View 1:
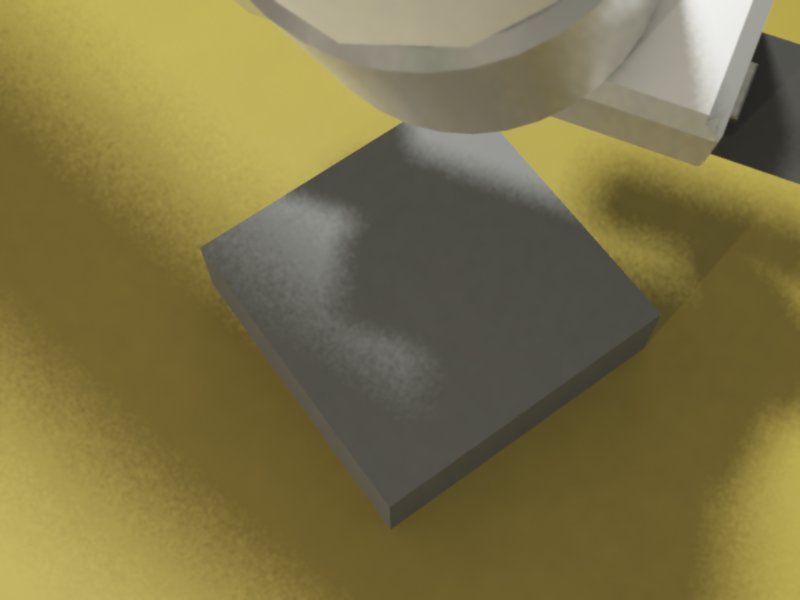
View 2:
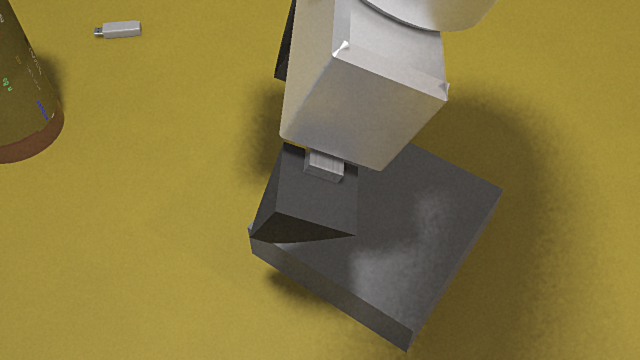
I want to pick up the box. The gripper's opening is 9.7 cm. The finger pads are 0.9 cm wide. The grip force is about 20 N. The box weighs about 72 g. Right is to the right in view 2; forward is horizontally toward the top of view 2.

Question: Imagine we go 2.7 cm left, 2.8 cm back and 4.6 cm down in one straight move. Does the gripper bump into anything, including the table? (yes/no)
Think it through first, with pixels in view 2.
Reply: Path of the gripper's tip: (272, 148) to (224, 243)
Height above the table: 6.8 cm to 2.2 cm
Nothing is in the way.
Answer: no
